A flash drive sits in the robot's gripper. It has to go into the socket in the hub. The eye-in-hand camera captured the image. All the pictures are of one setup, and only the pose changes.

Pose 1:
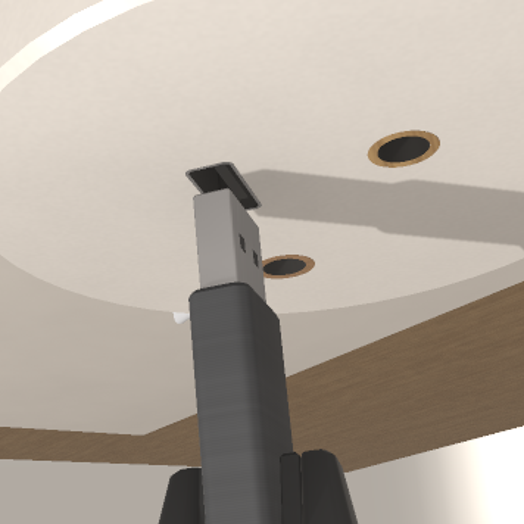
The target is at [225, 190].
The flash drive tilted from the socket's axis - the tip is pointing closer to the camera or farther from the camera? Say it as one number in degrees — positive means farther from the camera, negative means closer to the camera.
0
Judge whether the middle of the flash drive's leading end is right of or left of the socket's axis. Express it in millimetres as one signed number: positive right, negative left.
0
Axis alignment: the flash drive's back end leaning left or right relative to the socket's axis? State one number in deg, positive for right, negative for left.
0
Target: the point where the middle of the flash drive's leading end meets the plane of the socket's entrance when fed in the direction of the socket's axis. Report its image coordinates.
[225, 190]
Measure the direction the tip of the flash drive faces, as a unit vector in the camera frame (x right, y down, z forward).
[-0.09, -0.95, 0.29]
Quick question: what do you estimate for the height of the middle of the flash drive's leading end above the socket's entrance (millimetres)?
3 mm

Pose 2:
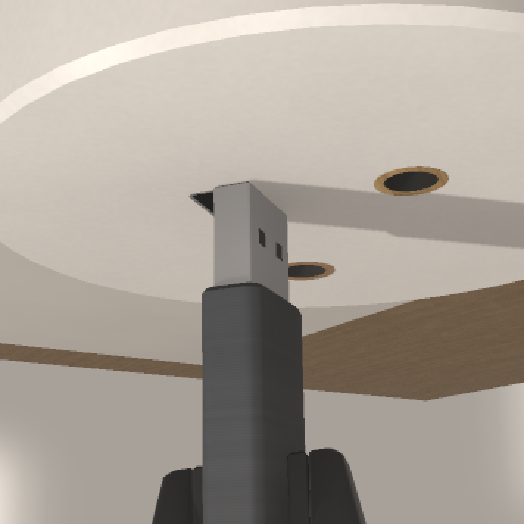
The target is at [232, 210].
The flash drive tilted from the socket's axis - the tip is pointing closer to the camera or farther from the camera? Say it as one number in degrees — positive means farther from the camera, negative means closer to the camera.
0
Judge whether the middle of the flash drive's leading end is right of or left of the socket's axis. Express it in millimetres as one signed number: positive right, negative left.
2
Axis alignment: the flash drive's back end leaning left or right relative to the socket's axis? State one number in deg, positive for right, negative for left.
0
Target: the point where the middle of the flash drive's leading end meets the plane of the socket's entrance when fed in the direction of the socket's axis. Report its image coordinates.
[251, 199]
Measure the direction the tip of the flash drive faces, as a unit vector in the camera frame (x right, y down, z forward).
[-0.02, -0.98, 0.21]
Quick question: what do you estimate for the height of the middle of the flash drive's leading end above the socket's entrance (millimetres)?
0 mm

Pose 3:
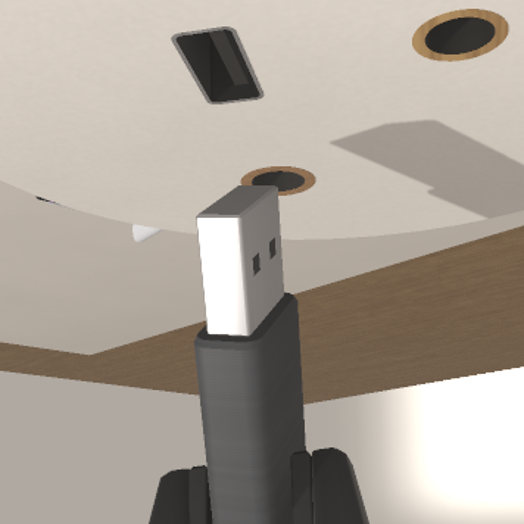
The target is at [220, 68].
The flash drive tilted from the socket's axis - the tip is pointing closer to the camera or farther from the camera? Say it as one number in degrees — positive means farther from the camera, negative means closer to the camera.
-35
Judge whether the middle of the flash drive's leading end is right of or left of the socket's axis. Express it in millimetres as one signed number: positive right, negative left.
2
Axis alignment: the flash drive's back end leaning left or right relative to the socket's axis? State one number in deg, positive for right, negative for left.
4
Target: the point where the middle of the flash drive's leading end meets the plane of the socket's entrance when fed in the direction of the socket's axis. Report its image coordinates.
[237, 99]
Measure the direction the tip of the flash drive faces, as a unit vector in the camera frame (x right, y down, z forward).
[-0.07, -0.92, -0.39]
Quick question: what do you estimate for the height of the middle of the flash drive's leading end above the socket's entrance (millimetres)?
11 mm

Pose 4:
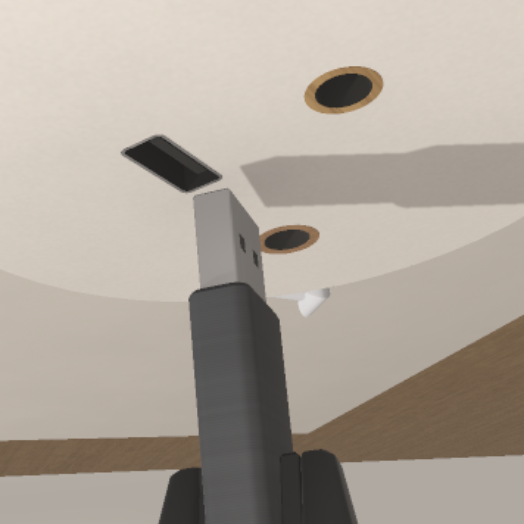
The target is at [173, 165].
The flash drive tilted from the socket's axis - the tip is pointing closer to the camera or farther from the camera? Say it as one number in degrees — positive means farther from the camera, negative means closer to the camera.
-1
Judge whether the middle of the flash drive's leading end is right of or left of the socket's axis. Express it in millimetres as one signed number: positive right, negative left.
6
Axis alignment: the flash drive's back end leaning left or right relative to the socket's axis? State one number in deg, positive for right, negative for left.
-2
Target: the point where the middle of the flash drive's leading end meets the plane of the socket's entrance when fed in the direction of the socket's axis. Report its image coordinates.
[223, 185]
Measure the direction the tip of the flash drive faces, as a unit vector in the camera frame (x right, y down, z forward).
[-0.09, -0.95, 0.29]
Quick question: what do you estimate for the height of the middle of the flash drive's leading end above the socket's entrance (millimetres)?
4 mm

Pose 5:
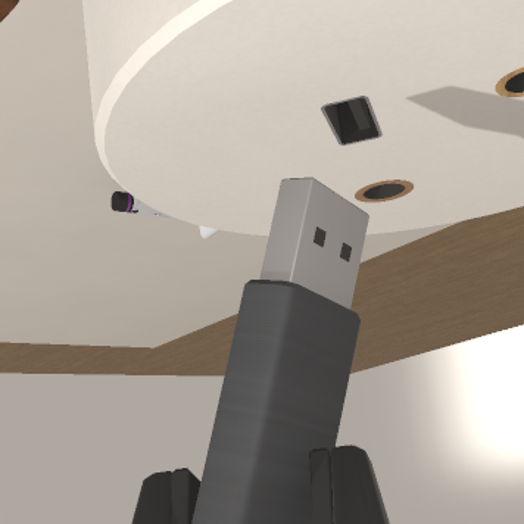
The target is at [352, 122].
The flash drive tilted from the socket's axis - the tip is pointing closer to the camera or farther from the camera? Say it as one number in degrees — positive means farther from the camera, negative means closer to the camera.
-1
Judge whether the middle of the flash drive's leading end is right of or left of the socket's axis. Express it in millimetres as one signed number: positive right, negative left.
-4
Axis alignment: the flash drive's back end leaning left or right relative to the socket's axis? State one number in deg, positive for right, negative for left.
-19
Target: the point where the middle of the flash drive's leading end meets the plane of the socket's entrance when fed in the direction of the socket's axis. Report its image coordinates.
[312, 94]
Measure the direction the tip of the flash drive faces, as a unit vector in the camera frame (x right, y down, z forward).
[0.21, -0.97, 0.12]
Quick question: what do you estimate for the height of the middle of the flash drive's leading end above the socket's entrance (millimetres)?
13 mm

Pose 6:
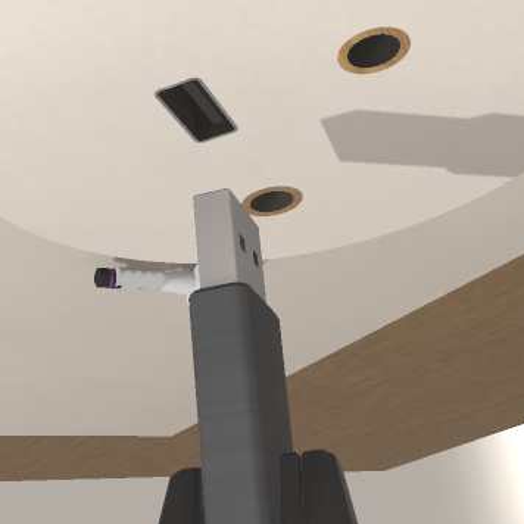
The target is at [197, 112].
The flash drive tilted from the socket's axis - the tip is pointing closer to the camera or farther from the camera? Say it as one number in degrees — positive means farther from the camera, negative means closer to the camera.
-1
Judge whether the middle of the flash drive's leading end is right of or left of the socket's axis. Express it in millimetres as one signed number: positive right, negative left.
2
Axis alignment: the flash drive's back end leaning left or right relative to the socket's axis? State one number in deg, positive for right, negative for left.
-3
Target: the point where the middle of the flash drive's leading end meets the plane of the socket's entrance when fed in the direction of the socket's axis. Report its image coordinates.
[214, 129]
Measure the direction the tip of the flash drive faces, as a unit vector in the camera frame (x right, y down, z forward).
[-0.09, -0.95, 0.29]
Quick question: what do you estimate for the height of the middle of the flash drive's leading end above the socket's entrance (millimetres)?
11 mm

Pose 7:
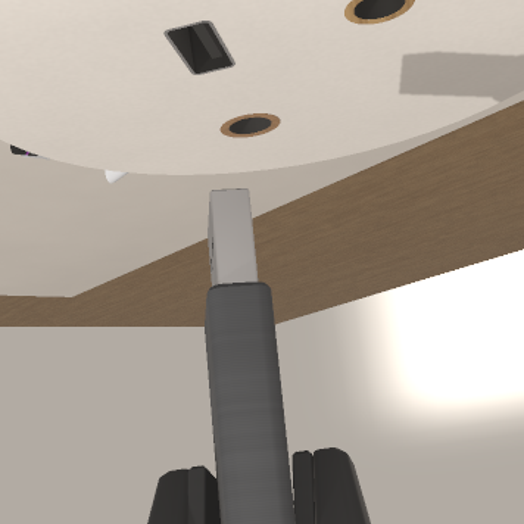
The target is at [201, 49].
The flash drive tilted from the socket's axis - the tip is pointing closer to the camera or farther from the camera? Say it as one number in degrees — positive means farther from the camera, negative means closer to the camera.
10
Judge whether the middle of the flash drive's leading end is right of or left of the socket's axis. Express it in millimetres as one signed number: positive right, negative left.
0
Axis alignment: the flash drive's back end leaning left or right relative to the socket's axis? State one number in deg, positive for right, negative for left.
-3
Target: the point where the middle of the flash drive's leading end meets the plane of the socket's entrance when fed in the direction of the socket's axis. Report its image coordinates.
[204, 54]
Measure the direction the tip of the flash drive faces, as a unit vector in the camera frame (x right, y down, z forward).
[-0.09, -0.95, 0.29]
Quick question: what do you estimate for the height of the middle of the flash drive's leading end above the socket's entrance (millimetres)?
20 mm

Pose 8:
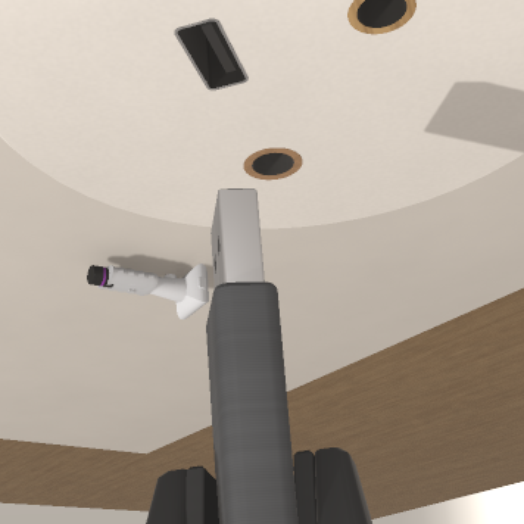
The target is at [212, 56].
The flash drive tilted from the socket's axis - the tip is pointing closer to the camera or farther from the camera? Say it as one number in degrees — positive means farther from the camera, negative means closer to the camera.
-3
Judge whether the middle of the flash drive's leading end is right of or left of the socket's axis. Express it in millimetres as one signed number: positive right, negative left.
1
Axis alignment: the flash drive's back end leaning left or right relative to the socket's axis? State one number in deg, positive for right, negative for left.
0
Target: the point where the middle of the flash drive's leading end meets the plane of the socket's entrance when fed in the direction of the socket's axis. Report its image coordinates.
[221, 62]
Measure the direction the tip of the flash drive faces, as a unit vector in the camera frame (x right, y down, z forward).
[-0.07, -0.95, 0.29]
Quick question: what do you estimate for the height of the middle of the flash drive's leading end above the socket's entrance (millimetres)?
22 mm
